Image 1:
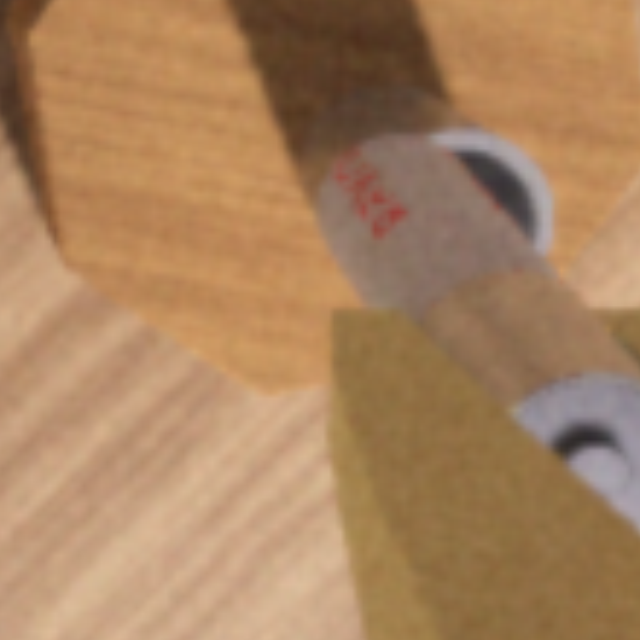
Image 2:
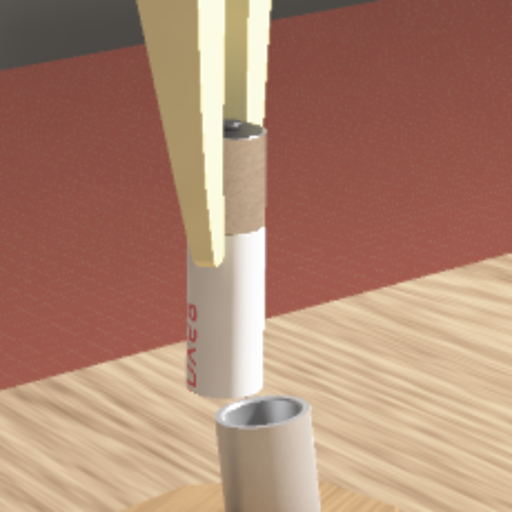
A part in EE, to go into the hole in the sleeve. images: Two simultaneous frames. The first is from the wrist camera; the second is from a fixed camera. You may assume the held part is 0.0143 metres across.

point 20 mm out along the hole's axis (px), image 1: (532, 281)
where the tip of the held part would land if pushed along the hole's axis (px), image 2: (228, 427)
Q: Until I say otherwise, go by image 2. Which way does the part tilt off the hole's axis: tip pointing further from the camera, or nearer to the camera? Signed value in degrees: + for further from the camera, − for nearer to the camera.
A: 3.1
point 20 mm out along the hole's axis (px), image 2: (251, 311)
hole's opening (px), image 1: (458, 223)
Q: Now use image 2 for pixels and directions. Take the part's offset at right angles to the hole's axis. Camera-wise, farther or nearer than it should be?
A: Nearer
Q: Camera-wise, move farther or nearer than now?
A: Farther
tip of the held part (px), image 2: (224, 386)
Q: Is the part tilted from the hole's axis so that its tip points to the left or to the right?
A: left
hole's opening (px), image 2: (262, 411)
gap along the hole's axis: 8.1 mm
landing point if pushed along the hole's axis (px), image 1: (368, 184)
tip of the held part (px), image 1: (392, 204)
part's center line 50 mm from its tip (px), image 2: (227, 128)
